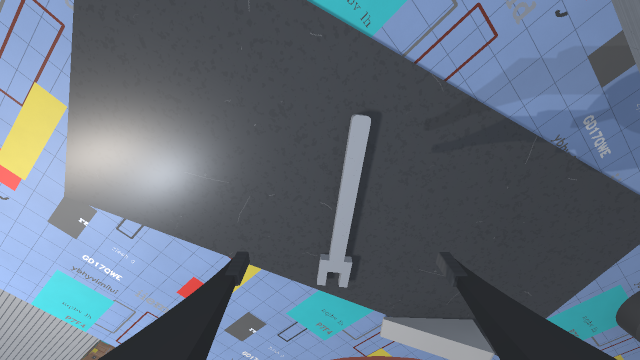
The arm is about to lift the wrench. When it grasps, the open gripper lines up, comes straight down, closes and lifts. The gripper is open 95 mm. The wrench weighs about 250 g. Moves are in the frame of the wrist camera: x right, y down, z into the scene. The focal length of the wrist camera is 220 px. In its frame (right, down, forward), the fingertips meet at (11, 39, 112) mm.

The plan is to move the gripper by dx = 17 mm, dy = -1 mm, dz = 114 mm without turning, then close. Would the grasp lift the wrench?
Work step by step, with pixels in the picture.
Open fingertips: (300, 217) and (393, 217)
Their height above the table: 4 mm
Way in: clear.
The fingers overlap it by 5 mm from their tips.
Width at the pads: 16 mm
Once gripped, the pads press on it about 5° from head-on.
Weight: about 250 g
Center of mass: (343, 219), 2 mm horizontally from the middle of where it's gripped
The pads can hold that.
Answer: Yes
